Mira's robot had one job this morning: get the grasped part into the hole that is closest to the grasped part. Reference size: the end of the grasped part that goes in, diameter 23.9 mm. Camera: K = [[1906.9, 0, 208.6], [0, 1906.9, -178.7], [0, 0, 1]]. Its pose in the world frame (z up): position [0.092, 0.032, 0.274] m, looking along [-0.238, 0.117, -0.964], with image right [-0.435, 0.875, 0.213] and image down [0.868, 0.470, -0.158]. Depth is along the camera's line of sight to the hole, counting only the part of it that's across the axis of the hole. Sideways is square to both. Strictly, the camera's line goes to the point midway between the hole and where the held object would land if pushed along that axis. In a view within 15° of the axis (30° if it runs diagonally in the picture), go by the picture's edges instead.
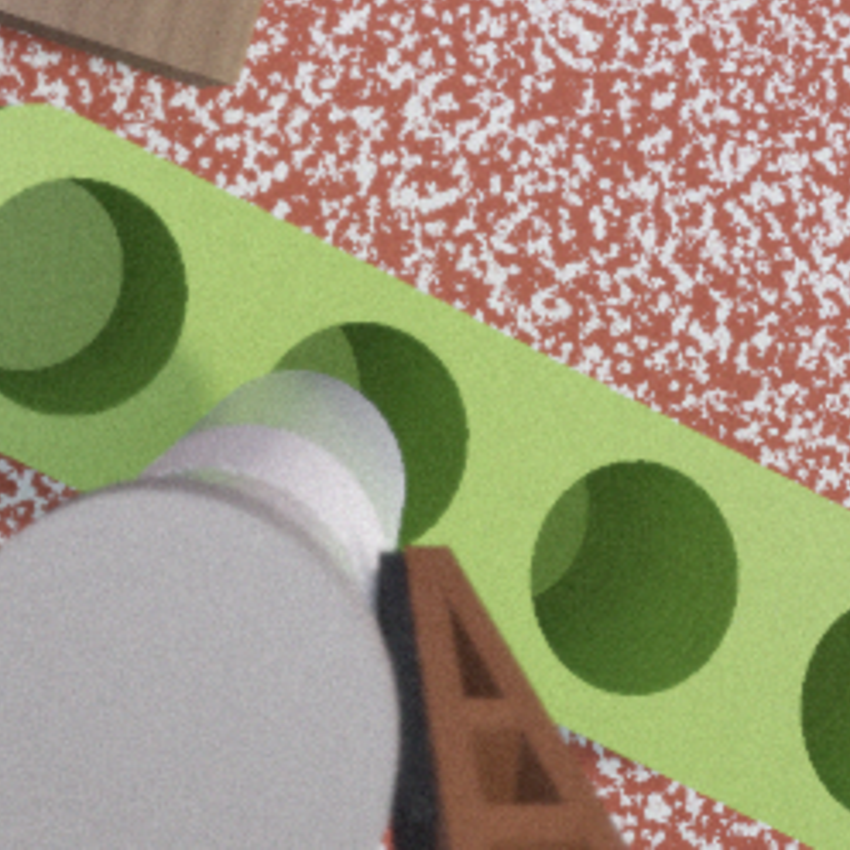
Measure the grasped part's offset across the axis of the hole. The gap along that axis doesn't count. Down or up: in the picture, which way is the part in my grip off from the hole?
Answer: down

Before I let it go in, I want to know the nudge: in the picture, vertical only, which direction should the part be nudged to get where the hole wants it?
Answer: Up

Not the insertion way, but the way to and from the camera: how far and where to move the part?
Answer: 8.0 mm farther from the camera

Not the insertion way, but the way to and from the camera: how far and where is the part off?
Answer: 8.0 mm too close to the camera

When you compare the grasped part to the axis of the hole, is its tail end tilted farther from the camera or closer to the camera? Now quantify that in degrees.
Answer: Closer, 17.8°

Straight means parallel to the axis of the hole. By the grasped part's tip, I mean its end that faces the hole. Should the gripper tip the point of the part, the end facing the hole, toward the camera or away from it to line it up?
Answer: Toward the camera

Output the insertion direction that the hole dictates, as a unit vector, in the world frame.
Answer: [0.00, 0.00, -1.00]

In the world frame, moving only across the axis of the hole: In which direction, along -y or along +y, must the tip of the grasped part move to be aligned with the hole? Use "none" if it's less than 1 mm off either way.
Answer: +y
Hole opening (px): [360, 439]
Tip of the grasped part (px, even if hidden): [297, 479]
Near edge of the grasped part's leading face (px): [216, 425]
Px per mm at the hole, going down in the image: 8.7
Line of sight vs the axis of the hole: 18.7°
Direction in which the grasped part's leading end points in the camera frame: [0.13, 0.18, 0.97]
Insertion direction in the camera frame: [-0.21, 0.16, 0.96]
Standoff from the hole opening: 11.0 mm
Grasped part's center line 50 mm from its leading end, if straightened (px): [446, 581]
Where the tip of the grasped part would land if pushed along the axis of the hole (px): [273, 463]
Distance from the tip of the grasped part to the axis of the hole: 10.9 mm
